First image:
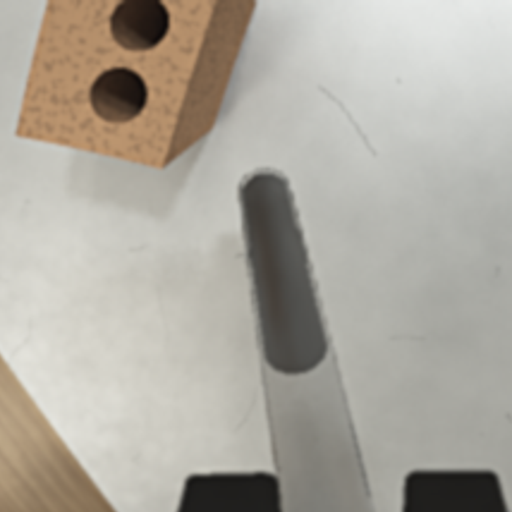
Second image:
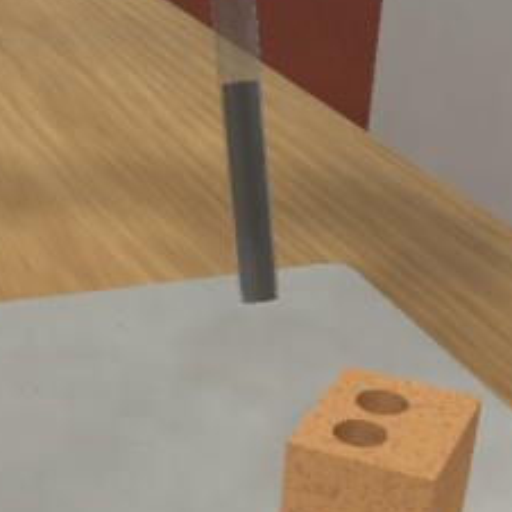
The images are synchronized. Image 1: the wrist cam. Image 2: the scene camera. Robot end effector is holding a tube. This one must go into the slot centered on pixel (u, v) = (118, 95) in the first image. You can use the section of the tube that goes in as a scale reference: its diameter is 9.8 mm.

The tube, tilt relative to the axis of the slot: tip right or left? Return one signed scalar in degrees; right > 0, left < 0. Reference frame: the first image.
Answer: -9

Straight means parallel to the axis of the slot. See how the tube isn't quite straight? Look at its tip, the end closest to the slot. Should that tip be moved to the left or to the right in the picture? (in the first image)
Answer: Right

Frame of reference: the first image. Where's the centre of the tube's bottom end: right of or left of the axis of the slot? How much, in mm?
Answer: 30 mm right

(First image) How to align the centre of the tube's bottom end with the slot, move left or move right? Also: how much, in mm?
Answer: 30 mm left

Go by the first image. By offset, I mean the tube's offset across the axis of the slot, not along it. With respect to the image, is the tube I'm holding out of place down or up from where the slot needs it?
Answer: down

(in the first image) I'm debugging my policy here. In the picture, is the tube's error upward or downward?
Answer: Downward

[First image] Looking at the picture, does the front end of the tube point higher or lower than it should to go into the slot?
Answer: higher

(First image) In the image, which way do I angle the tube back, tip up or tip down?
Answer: Tip down

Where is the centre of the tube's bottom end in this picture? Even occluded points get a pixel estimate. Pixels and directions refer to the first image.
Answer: (264, 189)

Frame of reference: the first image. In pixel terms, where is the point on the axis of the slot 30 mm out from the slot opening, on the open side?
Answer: (69, 111)

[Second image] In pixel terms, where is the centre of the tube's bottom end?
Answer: (259, 299)

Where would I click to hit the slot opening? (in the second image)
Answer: (381, 402)

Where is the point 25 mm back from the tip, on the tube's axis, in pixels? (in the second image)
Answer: (249, 194)

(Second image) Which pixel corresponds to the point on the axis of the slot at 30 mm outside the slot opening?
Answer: (397, 283)

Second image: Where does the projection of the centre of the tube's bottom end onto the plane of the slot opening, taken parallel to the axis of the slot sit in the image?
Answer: (255, 355)

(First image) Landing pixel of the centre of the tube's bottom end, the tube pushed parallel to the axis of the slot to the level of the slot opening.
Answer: (270, 174)

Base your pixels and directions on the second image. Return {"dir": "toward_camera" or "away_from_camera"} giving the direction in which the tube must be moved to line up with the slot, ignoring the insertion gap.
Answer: {"dir": "toward_camera"}

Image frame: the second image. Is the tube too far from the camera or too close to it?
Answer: Too far from the camera, by 18 mm.

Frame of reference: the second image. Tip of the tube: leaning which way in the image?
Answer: Right

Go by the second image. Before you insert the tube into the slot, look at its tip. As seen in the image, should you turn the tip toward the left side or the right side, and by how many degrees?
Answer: The left side, 10 degrees
